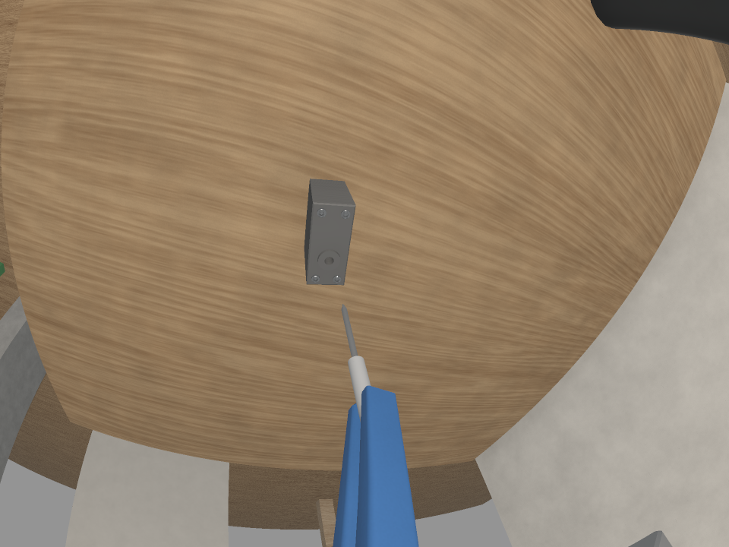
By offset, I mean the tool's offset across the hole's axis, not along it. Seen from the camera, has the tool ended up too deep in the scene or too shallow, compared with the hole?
Too deep
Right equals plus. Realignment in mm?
-3 mm
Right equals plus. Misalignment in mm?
3 mm
